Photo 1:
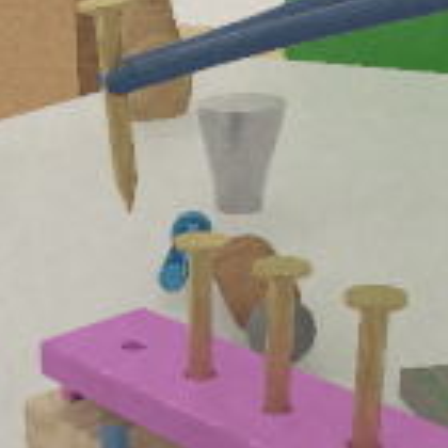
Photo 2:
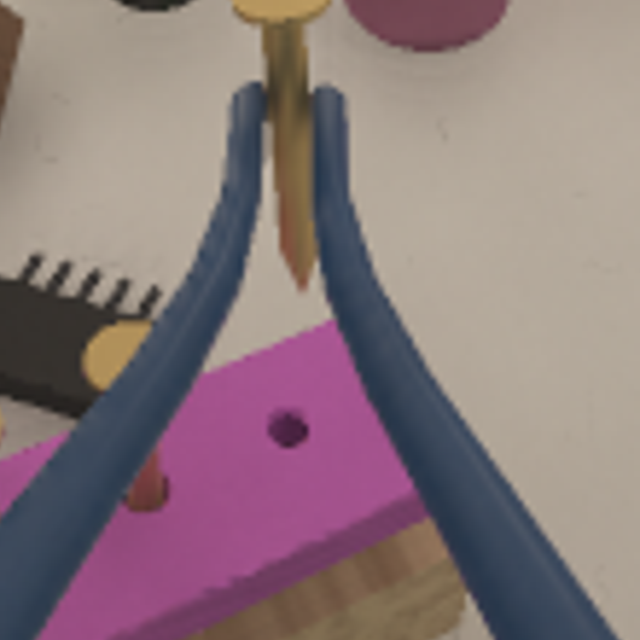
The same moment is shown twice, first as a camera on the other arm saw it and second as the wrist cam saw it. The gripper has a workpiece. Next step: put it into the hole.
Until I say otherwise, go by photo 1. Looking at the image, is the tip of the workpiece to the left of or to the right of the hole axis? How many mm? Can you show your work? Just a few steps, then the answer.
Tip at (130, 212), hole at (133, 344)
Gap along the axis ≈ 25.0 mm
Pushed straight in, it lands at (132, 341)
Its miss has a component of 0.4 px to the left
Scale that way ≈ 5.32 px/mm
Offset = 0.4 / 5.32 = 0.1 mm
So: Left, 0.1 mm

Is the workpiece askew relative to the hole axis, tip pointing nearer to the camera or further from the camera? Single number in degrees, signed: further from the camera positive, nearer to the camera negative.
5

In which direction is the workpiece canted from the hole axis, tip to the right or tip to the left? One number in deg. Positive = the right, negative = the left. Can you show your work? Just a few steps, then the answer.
Tip at (130, 212)
30 mm back along its center line: (109, 45)
If it were straight, that would be at (126, 40)
The difference has a component of 16.8 px to the left
At about 5.95 px/mm, that's 16.8 / 5.95 = 2.8 mm
Its back end leans asin(2.8 / 30) = 5° that way, so its tip points to the right
So: 5
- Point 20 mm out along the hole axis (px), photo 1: (131, 242)
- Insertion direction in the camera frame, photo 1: [0.05, 0.90, 0.43]
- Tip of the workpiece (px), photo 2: (302, 291)
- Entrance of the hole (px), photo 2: (288, 427)
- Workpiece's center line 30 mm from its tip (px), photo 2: (285, 58)
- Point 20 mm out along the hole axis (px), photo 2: (288, 319)
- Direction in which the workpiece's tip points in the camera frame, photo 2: [0.06, 0.82, 0.57]
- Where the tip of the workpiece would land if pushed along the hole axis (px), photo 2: (301, 429)
